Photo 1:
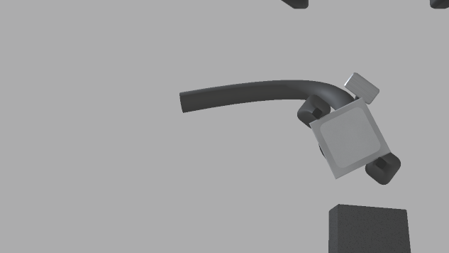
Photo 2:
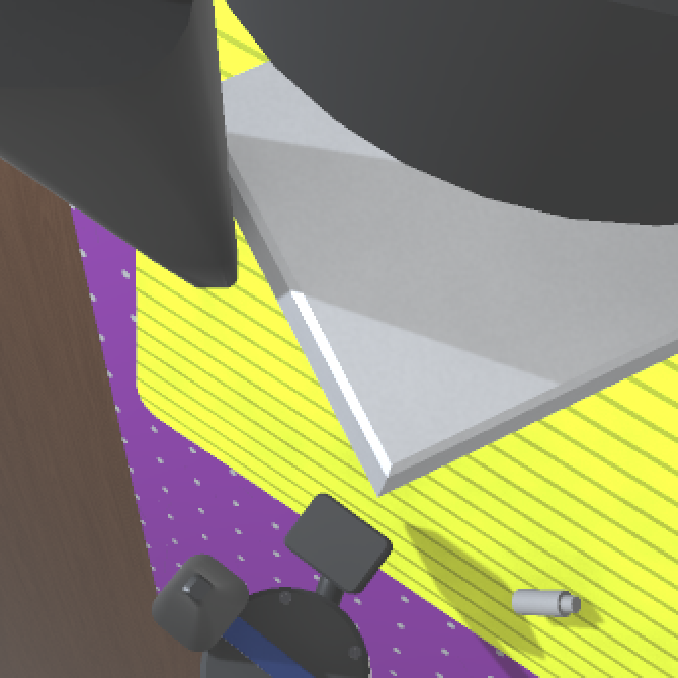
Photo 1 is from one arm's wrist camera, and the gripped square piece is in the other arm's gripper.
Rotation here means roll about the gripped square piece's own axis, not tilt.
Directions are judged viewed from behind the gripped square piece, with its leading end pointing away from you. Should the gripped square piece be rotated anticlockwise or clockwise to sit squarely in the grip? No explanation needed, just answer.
clockwise
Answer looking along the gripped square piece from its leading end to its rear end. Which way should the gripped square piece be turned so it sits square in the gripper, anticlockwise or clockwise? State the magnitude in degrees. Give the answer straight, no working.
26° anticlockwise
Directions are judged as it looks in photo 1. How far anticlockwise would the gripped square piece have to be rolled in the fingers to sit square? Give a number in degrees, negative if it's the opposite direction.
26
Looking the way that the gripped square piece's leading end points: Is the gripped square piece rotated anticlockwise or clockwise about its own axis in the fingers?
anticlockwise
